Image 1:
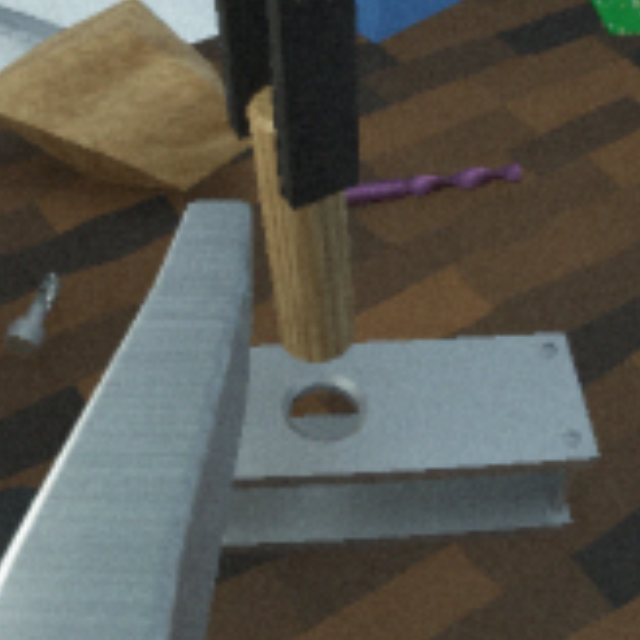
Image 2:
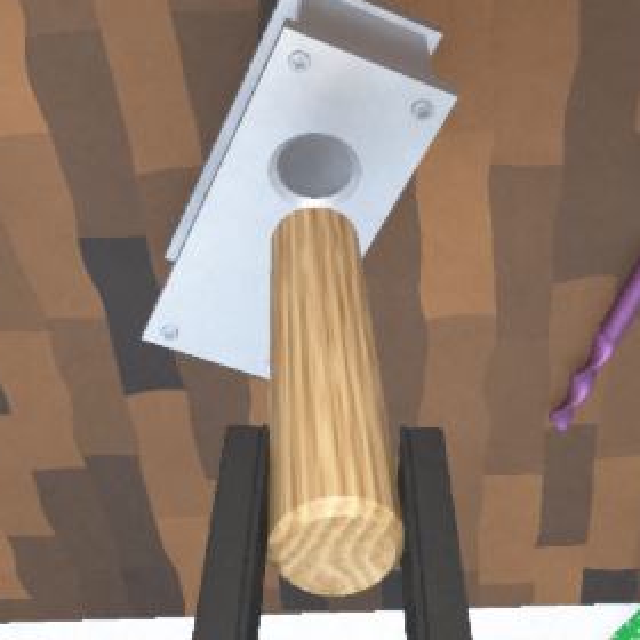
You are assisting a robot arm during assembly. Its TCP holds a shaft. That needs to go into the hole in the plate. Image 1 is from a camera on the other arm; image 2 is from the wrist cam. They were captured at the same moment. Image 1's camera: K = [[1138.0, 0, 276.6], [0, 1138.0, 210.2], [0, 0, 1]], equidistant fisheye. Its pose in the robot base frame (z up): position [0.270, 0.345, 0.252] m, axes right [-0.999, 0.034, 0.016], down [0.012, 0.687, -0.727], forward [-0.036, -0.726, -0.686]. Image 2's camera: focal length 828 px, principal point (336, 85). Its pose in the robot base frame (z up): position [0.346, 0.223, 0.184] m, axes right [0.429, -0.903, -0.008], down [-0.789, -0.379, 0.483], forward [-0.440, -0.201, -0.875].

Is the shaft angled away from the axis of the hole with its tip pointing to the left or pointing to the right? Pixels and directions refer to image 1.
Right

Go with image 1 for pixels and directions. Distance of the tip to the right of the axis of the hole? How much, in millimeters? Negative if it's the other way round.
-3

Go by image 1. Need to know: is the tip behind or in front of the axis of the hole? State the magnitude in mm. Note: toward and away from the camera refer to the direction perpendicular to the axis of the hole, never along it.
In front, 1 mm
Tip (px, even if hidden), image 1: (318, 338)
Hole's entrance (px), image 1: (324, 406)
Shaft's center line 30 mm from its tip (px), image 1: (307, 239)
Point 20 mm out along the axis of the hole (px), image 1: (329, 353)
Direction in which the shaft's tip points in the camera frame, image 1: [0.10, 0.74, 0.66]
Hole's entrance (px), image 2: (314, 172)
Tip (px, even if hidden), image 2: (314, 239)
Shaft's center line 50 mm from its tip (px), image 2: (330, 454)
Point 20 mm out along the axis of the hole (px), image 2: (311, 231)
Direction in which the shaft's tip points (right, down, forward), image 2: [-0.07, -0.40, 0.91]
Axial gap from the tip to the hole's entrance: 26 mm
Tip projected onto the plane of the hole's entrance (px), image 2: (318, 162)
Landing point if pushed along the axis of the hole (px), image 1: (313, 408)

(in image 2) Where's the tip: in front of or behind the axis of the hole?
In front
